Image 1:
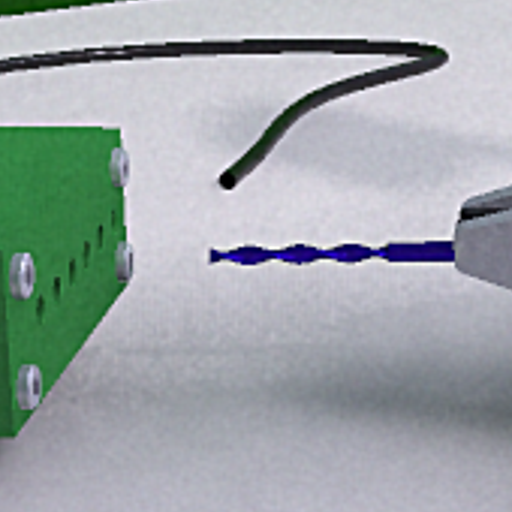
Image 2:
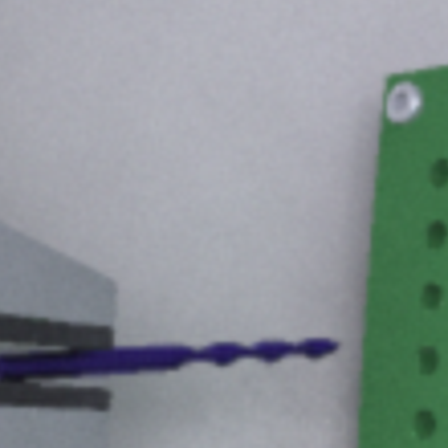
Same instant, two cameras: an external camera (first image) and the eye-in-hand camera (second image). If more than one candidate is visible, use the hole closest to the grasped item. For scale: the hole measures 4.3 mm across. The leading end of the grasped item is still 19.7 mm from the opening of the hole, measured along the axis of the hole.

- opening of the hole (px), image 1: [87, 254]
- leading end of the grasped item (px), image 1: [209, 256]
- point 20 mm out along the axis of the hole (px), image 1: [212, 256]
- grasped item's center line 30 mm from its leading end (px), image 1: [403, 252]
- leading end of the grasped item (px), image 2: [332, 348]
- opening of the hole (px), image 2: [426, 360]
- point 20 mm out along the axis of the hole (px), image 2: [329, 350]
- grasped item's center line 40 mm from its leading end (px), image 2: [75, 363]
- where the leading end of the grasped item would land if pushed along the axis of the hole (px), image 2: [428, 358]
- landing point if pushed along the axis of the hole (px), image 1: [86, 254]

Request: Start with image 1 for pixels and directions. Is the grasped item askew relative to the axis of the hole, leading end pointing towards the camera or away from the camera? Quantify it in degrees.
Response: towards, 6.3 degrees

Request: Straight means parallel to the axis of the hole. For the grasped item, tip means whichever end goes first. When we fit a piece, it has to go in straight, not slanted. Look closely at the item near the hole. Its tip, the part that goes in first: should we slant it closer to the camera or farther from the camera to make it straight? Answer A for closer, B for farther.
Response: B

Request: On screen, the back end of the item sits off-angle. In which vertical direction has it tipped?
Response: Up

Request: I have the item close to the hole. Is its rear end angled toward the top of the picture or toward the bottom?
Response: Top
